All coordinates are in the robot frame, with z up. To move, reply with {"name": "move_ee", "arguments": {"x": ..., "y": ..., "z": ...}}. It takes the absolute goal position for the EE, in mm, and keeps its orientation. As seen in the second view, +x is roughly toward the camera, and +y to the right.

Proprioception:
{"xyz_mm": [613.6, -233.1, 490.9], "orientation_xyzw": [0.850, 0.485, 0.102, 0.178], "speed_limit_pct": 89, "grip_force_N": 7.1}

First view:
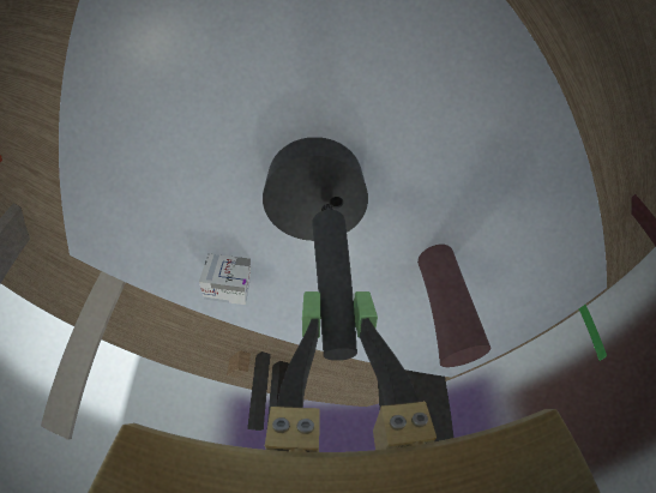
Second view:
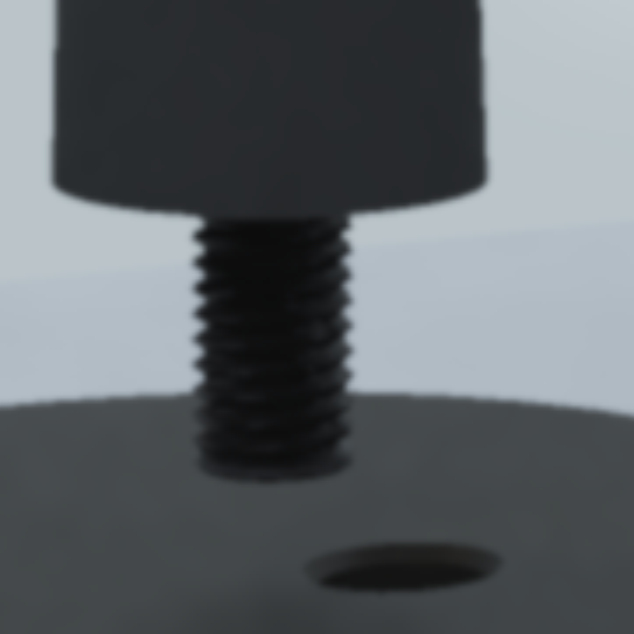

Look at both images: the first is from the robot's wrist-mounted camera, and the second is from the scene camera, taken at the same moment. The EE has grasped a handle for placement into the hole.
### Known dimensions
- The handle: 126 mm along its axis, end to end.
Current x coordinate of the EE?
613.6 mm

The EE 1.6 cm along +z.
{"name": "move_ee", "arguments": {"x": 613.6, "y": -233.1, "z": 506.9}}

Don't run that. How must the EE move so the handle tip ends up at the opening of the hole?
{"name": "move_ee", "arguments": {"x": 616.0, "y": -225.3, "z": 484.8}}

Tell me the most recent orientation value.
[0.850, 0.485, 0.102, 0.178]
